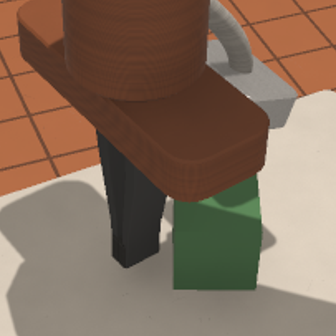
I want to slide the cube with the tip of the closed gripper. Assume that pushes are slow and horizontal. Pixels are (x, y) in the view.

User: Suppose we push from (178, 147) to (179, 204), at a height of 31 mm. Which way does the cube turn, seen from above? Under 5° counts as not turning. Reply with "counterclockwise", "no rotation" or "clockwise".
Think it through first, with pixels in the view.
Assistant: In the view, it goes mostly down.
The center of mass is at (215, 231). Projected to the push's height, it's at (215, 224).
The push's line passes left of the center of mass.
Pushing down, left of the center of mass, turns it counterclockwise.
Answer: counterclockwise
